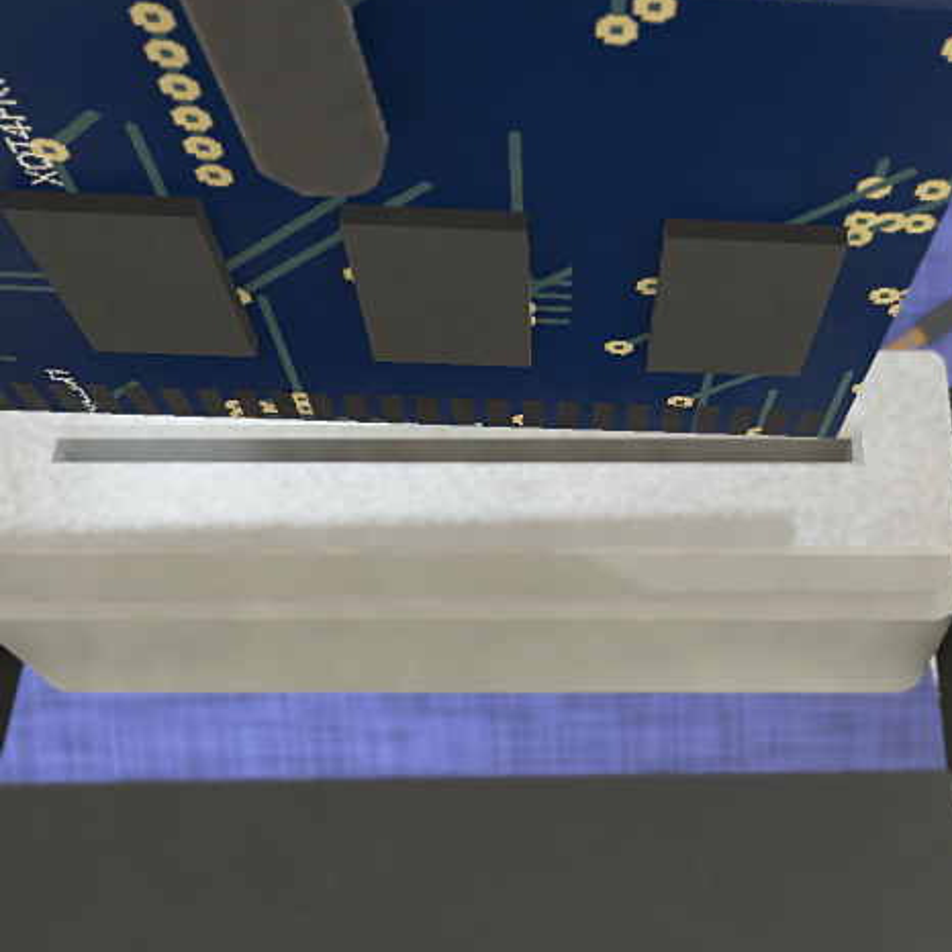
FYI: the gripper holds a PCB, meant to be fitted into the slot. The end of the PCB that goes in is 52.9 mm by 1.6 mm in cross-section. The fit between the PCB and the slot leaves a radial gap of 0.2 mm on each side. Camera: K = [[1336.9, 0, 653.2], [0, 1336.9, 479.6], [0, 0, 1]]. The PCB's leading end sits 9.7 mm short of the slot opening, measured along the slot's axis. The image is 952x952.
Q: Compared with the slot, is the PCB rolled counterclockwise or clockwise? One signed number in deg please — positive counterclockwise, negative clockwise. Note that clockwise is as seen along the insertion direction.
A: 0
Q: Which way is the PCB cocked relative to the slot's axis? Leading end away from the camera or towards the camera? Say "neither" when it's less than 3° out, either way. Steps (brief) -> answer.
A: If it were straight, the PCB would be seen about 32° from end-on
It's seen about 26° from end-on
Its rear end leans 32 - 26 = 6° towards the camera, so its leading end points away from the camera
Answer: away
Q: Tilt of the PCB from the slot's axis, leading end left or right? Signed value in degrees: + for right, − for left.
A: -2
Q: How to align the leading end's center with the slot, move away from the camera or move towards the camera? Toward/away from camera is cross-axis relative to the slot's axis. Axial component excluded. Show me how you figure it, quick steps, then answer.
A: Leading end at (389,412), slot at (452,445)
Gap along the axis ≈ 9.7 mm
Pushed straight in, it lands at (415,487)
Its miss has a component of 30.0 px towards the camera
Scale that way ≈ 13.26 px/mm
Offset = 30.0 / 13.26 = 2.3 mm
Answer: away
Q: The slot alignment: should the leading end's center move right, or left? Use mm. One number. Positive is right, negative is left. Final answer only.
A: +3.1
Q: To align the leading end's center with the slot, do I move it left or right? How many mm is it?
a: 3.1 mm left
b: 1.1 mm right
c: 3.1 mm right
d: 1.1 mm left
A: c
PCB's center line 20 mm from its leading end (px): (341,222)
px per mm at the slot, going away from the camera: 13.1
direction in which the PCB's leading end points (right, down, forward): [-0.07, 0.38, 0.92]
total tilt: 7°
